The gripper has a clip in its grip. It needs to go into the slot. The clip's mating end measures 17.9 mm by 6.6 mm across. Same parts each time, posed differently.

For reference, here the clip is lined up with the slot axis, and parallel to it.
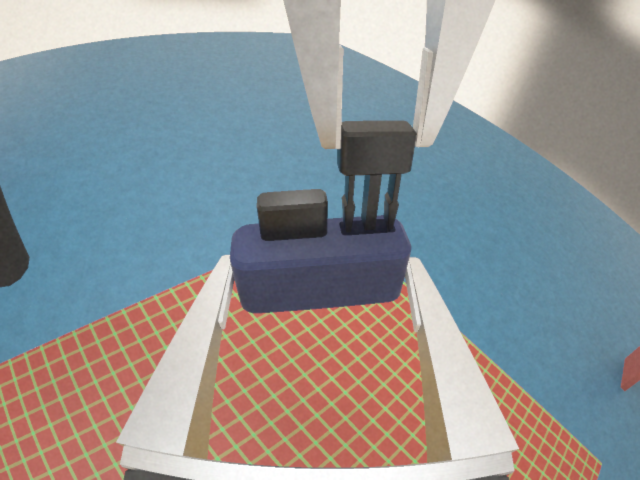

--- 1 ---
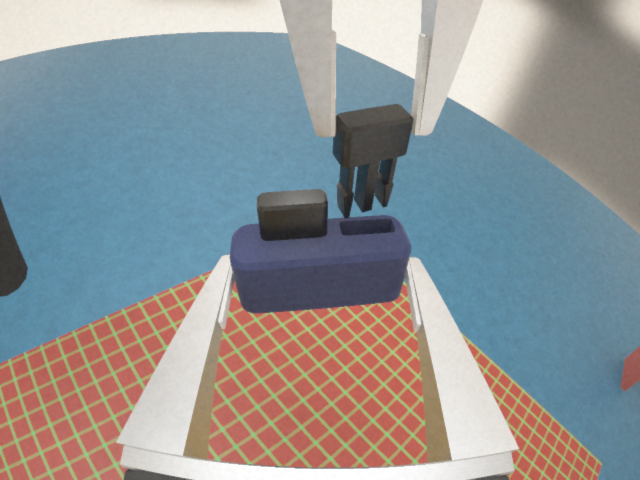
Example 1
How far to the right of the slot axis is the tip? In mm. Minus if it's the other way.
-2.4
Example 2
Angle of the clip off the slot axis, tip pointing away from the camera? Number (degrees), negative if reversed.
+9
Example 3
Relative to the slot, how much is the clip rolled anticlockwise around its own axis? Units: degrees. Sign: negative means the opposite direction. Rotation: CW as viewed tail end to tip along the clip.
+16
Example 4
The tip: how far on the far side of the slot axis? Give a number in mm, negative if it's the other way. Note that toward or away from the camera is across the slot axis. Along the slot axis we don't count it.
+4.4
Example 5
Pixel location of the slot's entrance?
(367, 226)
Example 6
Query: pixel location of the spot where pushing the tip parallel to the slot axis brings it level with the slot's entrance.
(361, 218)
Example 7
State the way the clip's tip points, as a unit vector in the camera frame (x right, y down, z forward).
[-0.01, 0.62, 0.79]

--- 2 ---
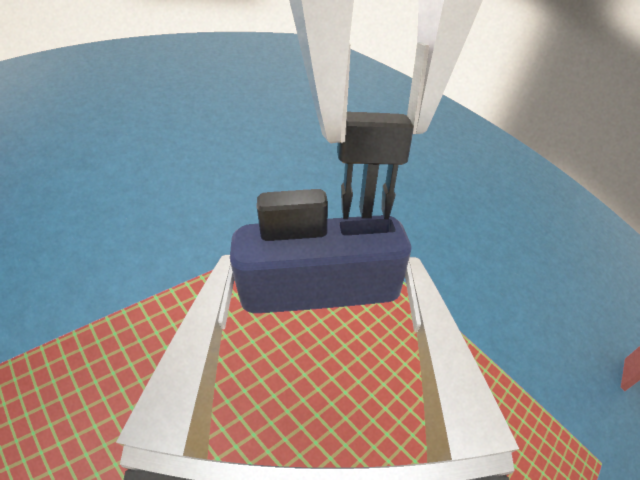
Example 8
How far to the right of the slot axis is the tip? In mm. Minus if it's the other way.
-1.3
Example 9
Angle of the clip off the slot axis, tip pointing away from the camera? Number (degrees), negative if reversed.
0
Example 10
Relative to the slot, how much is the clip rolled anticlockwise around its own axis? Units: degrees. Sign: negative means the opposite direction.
-4
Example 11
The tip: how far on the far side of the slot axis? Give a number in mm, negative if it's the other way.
+5.6
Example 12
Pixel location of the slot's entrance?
(367, 226)
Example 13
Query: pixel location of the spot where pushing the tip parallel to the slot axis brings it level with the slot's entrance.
(364, 216)
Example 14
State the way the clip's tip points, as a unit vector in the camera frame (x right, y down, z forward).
[-0.02, 0.74, 0.67]

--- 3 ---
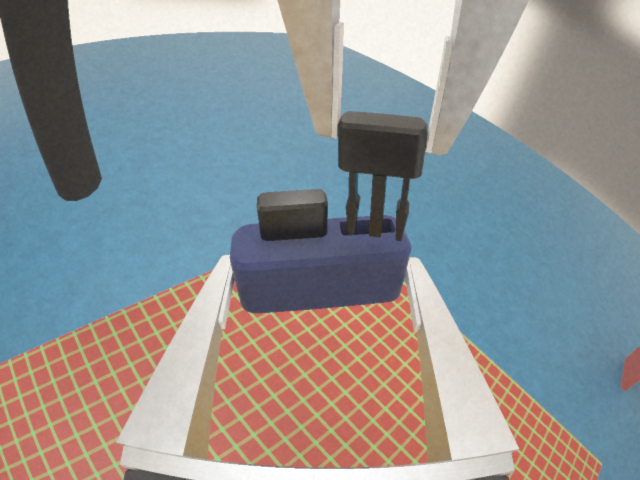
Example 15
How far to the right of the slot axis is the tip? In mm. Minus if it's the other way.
+2.8
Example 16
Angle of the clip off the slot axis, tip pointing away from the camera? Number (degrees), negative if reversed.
+1
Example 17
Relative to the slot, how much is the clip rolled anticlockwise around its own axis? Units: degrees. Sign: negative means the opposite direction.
-19
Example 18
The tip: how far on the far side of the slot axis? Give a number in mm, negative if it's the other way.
-11.0
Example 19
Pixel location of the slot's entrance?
(367, 226)
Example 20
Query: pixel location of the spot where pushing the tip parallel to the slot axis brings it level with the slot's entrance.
(373, 249)
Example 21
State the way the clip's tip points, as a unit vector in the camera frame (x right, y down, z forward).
[0.04, 0.73, 0.68]

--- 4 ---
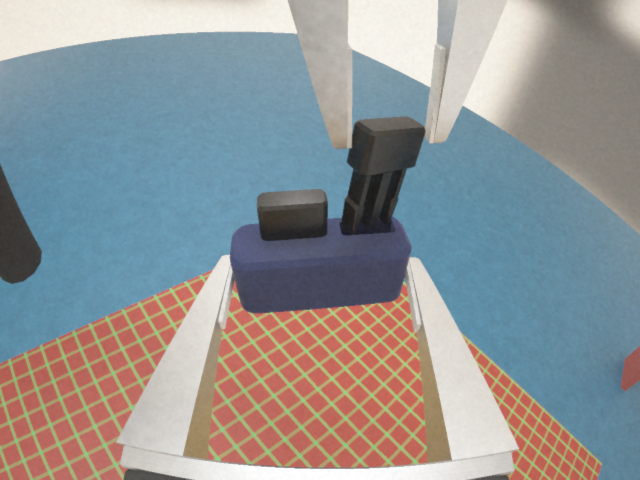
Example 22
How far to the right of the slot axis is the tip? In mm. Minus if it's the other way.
-0.7
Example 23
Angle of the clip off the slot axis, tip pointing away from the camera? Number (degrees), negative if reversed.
-2
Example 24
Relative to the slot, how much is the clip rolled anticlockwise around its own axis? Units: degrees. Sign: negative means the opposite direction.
+25
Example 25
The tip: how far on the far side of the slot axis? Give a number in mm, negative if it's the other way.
-1.5
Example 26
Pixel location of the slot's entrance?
(367, 226)
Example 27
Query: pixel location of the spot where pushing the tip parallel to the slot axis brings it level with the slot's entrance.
(365, 229)
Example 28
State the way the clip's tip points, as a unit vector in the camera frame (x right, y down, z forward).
[-0.13, 0.74, 0.66]

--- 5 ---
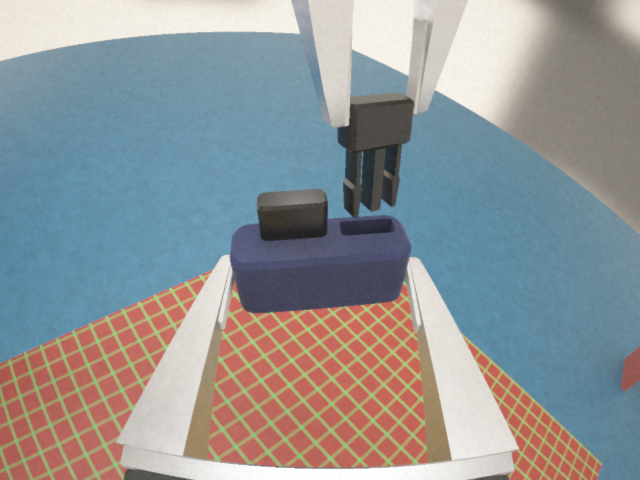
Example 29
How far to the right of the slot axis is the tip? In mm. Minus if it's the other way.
+0.1
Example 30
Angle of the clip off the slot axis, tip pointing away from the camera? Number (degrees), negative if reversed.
-5
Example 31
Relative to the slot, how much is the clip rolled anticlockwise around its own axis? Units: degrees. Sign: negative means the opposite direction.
+20
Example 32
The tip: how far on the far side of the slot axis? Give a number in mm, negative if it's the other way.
+0.2
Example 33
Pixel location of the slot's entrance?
(367, 226)
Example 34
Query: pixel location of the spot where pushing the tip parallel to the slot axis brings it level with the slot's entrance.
(367, 226)
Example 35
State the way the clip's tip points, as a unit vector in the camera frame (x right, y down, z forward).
[0.01, 0.79, 0.61]

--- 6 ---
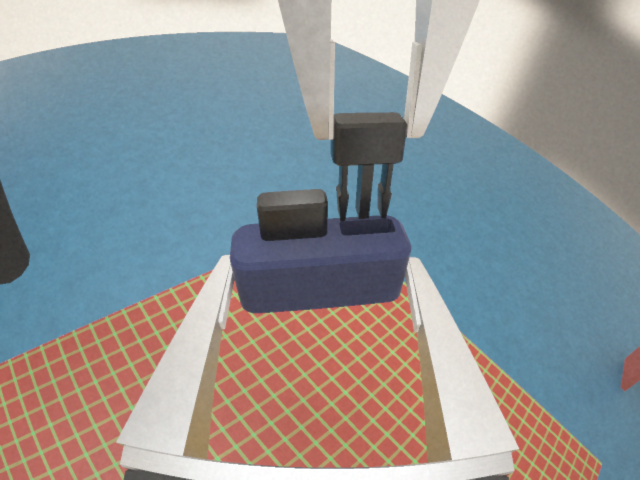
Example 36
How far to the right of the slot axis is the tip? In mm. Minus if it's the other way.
-2.4
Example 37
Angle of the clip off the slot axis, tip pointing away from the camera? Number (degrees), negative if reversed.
+1
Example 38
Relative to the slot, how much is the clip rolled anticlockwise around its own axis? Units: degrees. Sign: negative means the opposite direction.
0
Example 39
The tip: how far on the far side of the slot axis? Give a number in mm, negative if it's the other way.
+4.9
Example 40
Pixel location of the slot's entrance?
(367, 226)
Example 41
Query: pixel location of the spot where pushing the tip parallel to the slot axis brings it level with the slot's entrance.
(361, 217)
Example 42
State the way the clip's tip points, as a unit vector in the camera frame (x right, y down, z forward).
[0.01, 0.73, 0.69]
